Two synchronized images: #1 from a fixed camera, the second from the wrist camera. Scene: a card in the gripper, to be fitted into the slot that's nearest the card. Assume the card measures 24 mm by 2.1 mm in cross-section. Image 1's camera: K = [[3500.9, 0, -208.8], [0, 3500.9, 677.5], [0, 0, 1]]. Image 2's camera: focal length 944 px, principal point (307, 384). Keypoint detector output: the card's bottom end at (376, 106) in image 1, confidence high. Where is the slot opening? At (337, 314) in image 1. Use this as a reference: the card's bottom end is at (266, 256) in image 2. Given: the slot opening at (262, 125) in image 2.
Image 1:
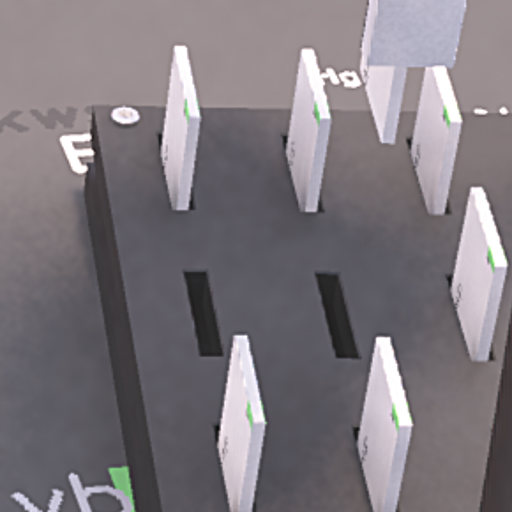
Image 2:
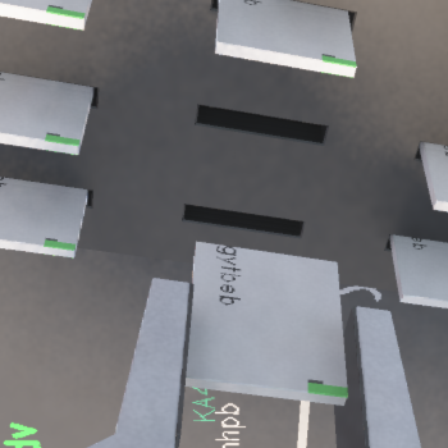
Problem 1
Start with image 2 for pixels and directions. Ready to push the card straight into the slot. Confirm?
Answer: Yes. It's lined up and straight, so guide it straight in.
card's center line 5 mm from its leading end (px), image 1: (380, 80)
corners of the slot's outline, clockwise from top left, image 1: (315, 272), (338, 272), (359, 357), (336, 357)
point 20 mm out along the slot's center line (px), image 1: (353, 219)
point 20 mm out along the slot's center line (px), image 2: (262, 181)
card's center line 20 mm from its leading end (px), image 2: (266, 336)
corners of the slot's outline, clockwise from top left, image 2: (198, 105), (327, 127), (322, 144), (196, 123)
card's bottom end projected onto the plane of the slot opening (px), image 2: (264, 123)
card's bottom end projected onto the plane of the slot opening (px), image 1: (340, 315)
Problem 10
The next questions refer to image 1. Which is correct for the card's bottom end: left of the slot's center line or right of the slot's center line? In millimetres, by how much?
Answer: 0.5 mm right
